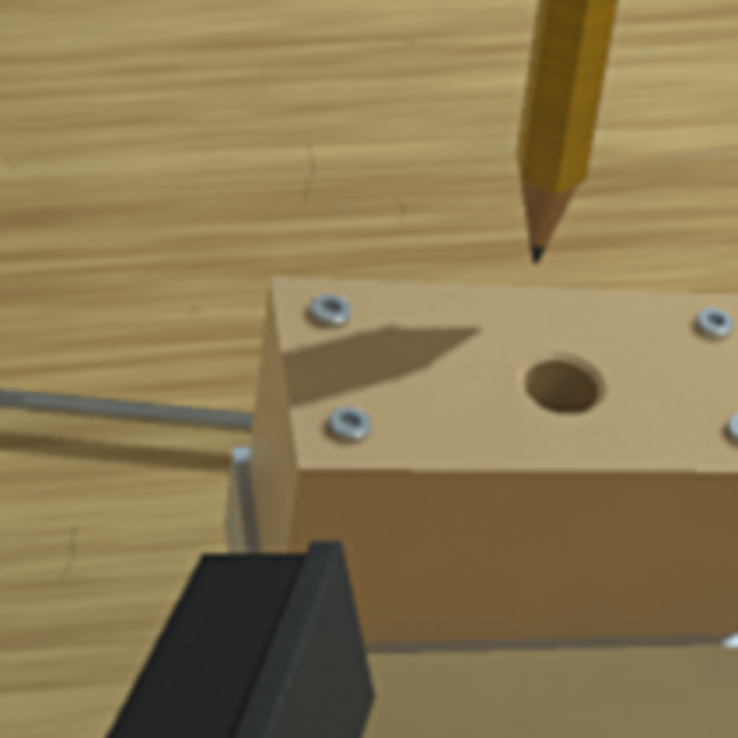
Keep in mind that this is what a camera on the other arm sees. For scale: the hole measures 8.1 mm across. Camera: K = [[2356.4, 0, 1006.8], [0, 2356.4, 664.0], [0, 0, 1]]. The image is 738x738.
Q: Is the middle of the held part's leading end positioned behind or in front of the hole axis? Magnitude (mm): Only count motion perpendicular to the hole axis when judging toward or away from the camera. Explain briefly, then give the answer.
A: Leading end at [535, 261], hole at [562, 383]
Gap along the axis ≈ 8.2 mm
Pushed straight in, it lands at [522, 317]
Its miss has a component of 53.8 px away from the viewer
Scale that way ≈ 6.38 px/mm
Offset = 53.8 / 6.38 = 8.4 mm
Final answer: Behind, 8.4 mm
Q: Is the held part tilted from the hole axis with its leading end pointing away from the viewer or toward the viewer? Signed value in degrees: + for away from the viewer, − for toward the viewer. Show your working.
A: Leading end at [535, 261]
30 mm back along its center line: [572, 32]
If it were straight, that would be at [587, 31]
The difference has a component of 5.0 px toward the viewer
At about 6.19 px/mm, that's 5.0 / 6.19 = 0.8 mm
Its rear end leans asin(0.8 / 30) = 2° that way, so its leading end points away from the viewer
Final answer: 2
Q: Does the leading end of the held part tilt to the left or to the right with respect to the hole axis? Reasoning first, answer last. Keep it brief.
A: Leading end at [535, 261]
30 mm back along its center line: [572, 32]
If it were straight, that would be at [587, 31]
The difference has a component of 14.2 px to the left
At about 10.66 px/mm, that's 14.2 / 10.66 = 1.3 mm
Its rear end leans asin(1.3 / 30) = 2° that way, so its leading end points to the right
Final answer: Right
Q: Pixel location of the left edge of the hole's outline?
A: [524, 373]
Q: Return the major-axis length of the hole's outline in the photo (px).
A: 77 px
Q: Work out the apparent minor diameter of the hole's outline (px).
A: 52 px
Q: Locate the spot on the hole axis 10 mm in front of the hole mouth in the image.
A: [579, 315]
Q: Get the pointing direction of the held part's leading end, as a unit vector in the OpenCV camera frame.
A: [-0.27, 0.60, 0.75]
